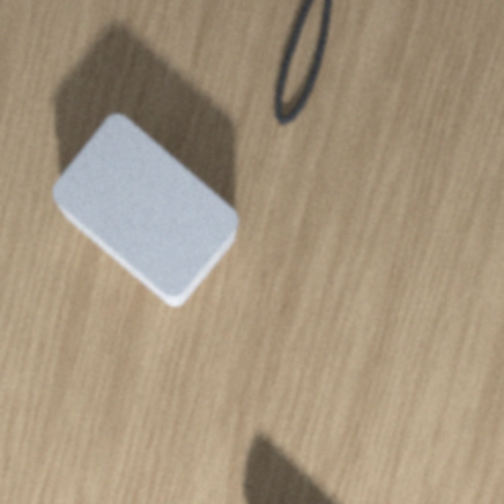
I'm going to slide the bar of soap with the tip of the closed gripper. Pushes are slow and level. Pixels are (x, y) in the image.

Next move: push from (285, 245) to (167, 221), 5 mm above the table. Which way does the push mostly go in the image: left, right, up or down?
left

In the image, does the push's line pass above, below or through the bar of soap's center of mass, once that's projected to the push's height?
Through it

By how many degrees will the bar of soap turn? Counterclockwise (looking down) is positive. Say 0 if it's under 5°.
0
